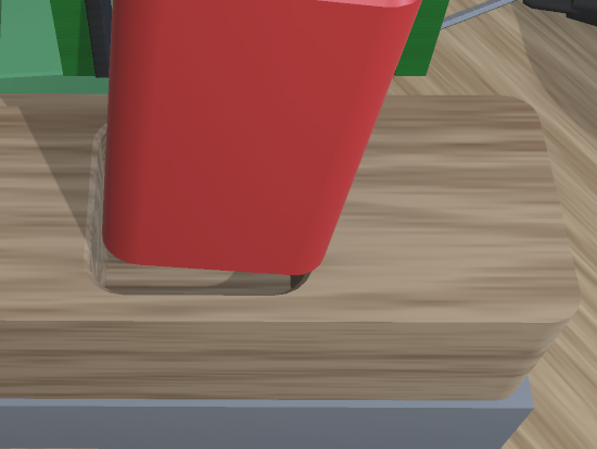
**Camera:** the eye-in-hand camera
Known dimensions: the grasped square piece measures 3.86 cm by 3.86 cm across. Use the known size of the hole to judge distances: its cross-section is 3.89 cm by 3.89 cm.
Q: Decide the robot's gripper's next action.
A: Swing the grasped square piece's top 7° to the left and 5° toward the viewer, pivoting on its leading end. Shift the grasped square piece 2.5 mm to the left. Then push it straight in.

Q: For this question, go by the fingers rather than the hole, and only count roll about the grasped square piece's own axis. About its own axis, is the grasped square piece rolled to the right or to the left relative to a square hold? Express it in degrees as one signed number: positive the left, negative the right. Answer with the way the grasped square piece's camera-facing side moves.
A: 0

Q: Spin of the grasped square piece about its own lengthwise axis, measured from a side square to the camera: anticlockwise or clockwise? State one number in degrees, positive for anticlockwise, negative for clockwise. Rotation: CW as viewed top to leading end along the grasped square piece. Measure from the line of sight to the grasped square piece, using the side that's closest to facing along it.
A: 9
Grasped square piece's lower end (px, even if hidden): (212, 189)
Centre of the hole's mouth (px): (198, 199)
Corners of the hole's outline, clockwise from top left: (99, 118), (298, 119), (309, 290), (86, 289)
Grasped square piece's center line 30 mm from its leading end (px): (238, 55)
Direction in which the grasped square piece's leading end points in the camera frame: [-0.12, 0.55, 0.82]
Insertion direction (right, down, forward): [0.00, 0.48, 0.88]
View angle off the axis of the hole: 37°
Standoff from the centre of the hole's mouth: 3.6 mm
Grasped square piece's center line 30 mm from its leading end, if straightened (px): (215, 67)
